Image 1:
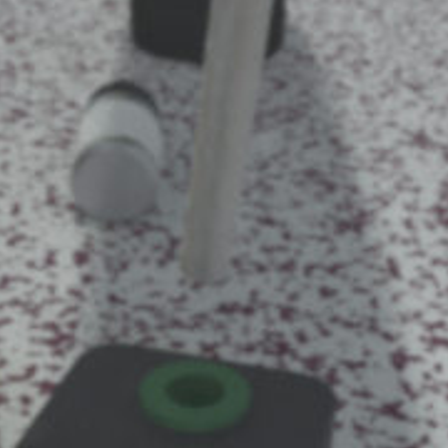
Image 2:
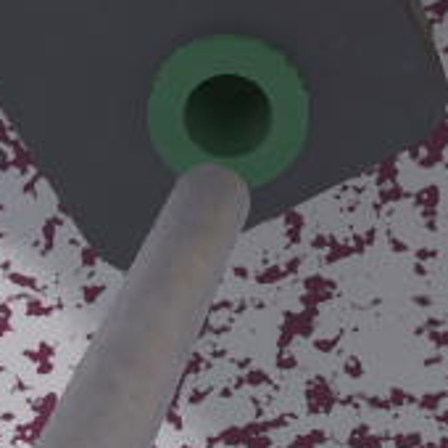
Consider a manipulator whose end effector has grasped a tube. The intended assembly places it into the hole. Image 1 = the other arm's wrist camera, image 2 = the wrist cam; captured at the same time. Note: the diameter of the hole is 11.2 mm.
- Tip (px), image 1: (204,269)
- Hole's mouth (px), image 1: (195,390)
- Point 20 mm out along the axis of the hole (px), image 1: (197,294)
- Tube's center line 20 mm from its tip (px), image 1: (218,167)
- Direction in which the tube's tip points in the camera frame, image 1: [-0.15, 0.77, 0.63]
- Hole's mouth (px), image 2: (228,116)
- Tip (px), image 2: (211,200)
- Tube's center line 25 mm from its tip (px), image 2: (165,298)
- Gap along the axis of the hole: 25.6 mm
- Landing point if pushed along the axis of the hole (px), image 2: (217,117)
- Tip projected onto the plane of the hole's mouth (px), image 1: (200,393)
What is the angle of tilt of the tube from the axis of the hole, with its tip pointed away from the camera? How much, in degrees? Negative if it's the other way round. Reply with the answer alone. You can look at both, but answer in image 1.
7
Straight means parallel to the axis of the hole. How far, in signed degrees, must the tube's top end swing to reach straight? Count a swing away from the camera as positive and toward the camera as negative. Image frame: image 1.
+7°
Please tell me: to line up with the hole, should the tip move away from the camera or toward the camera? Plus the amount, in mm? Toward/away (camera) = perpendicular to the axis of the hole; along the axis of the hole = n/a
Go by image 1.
0.9 mm away
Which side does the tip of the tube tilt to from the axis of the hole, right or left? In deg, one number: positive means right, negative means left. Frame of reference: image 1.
-5
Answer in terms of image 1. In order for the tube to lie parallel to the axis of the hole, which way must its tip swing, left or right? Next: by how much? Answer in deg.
5° right
